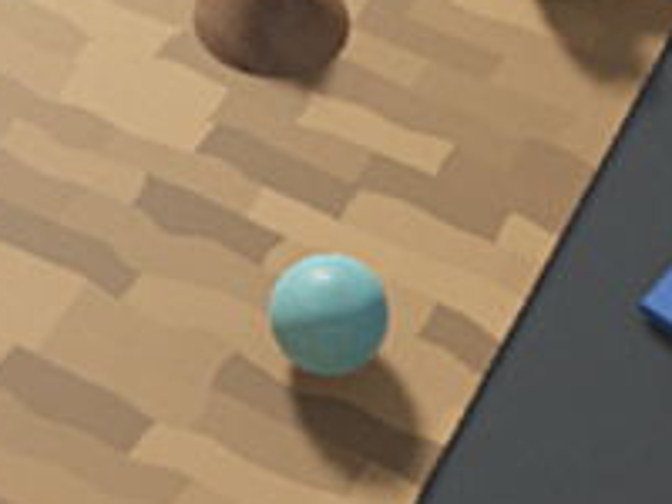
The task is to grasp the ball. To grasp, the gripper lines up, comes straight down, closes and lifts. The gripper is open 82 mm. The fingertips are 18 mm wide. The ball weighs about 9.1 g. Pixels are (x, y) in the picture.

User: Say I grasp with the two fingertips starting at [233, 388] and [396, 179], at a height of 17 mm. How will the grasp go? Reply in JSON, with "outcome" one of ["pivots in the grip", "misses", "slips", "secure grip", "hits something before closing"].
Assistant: {"outcome": "secure grip"}
